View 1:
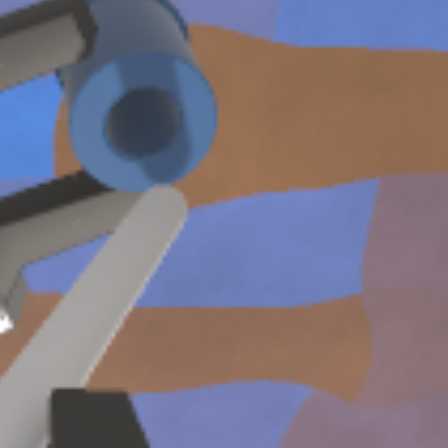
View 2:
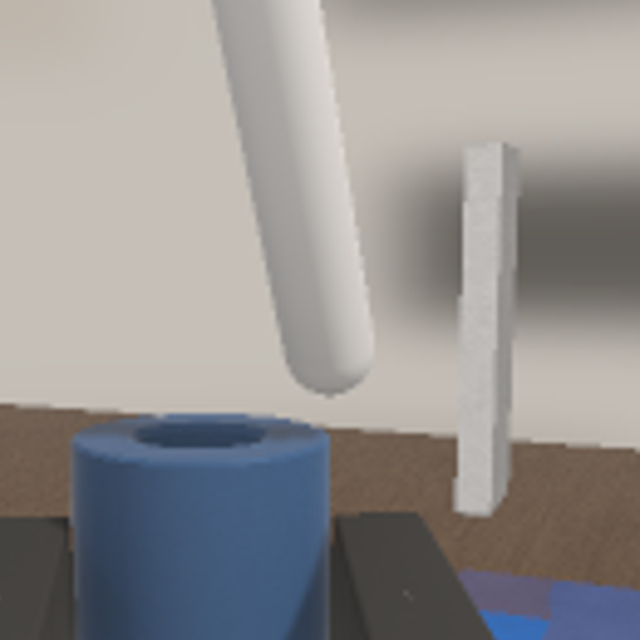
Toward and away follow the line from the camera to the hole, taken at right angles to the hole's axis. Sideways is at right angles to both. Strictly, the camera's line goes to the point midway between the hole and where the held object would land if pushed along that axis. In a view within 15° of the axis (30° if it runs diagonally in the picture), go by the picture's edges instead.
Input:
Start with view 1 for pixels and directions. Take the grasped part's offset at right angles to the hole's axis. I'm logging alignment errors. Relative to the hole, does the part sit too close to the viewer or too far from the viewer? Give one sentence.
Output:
It sits too far from the viewer.
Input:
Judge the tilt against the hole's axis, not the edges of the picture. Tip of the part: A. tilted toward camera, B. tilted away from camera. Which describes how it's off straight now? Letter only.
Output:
B
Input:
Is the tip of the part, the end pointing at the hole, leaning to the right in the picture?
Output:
Yes
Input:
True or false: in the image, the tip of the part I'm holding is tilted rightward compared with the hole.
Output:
True
